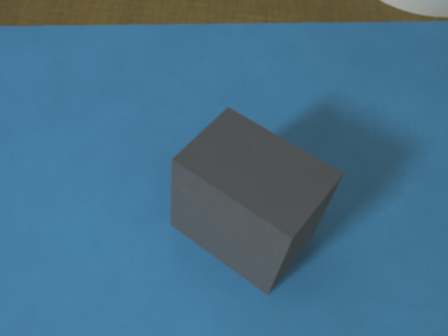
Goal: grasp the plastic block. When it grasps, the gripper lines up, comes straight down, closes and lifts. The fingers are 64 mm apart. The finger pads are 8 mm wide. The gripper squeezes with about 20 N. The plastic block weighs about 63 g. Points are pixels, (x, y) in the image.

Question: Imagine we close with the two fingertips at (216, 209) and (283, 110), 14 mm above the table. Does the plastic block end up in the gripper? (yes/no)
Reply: no
